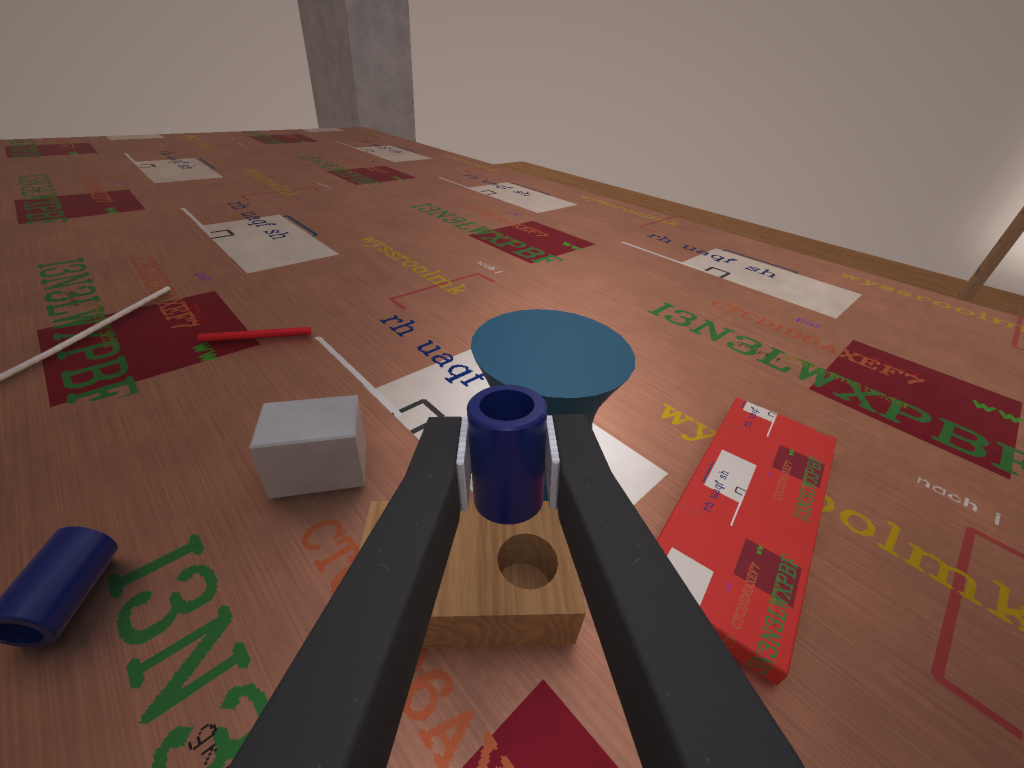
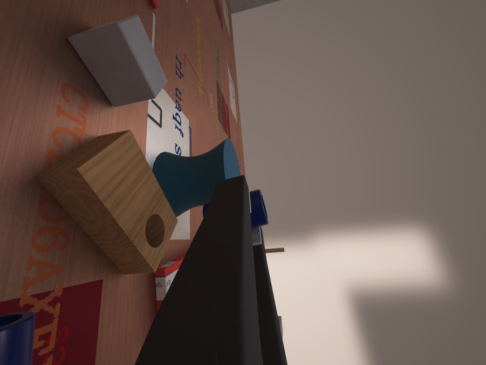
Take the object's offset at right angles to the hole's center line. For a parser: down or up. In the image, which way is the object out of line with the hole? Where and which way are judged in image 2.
up
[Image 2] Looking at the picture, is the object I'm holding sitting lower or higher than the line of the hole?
higher
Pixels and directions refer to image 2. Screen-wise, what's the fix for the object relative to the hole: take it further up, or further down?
Take it further down on the screen.
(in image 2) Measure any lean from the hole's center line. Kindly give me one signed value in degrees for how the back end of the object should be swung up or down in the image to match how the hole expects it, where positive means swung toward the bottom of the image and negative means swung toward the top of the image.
+7°
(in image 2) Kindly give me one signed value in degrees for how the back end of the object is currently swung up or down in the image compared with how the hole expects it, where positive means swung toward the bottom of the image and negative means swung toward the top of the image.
-7°
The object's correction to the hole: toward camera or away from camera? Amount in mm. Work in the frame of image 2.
Away from camera, 9.7 mm.
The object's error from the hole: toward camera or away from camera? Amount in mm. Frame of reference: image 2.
Toward camera, 9.7 mm.
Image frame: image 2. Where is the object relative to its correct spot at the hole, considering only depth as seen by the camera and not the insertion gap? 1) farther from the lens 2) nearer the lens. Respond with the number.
2
